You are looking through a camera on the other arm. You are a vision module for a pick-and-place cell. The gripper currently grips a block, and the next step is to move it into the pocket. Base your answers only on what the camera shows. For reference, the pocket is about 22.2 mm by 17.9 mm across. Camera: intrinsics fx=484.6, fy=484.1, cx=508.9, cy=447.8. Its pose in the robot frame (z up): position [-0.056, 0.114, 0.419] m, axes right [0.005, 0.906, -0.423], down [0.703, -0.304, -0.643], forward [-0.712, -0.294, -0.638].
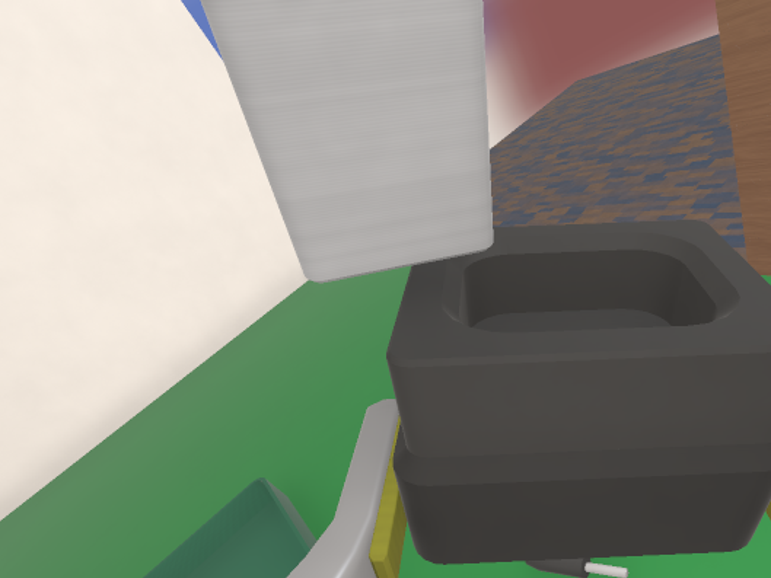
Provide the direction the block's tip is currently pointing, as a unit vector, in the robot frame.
[-0.10, -0.40, -0.91]
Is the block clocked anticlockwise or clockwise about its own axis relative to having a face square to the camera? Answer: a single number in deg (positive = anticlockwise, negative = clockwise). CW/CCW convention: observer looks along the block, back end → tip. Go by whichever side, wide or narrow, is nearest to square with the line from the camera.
5
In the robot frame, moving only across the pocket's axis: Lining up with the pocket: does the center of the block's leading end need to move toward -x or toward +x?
-x
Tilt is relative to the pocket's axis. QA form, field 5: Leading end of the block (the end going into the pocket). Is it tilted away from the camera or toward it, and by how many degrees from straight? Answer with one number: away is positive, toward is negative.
8°
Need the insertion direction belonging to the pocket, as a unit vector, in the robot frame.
[0.04, -0.40, -0.92]
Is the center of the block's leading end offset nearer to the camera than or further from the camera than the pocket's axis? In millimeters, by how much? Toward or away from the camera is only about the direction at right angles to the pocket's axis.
0.0 mm
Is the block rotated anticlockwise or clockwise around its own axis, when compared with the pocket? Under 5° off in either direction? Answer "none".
anticlockwise
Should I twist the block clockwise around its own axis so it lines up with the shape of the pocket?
yes
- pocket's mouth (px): (581, 273)
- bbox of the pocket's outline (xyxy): [454, 234, 740, 326]
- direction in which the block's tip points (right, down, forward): [0.02, 0.64, 0.77]
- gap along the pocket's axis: 3.9 mm
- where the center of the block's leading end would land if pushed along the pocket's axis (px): (401, 282)
